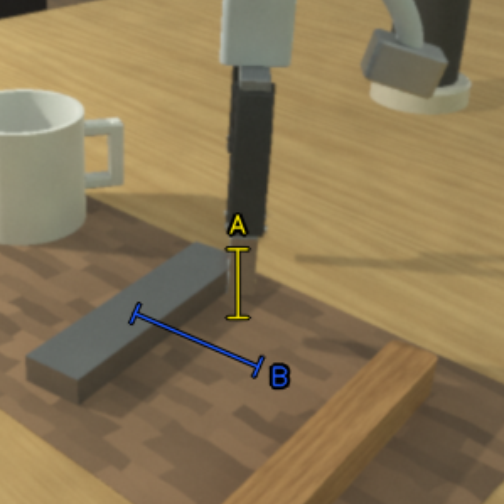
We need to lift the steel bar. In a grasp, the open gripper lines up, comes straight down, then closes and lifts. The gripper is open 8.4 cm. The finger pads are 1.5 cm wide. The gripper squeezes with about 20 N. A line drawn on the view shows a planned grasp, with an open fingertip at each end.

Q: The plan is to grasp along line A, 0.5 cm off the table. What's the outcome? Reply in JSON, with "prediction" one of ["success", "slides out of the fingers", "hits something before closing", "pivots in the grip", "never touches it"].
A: {"prediction": "slides out of the fingers"}
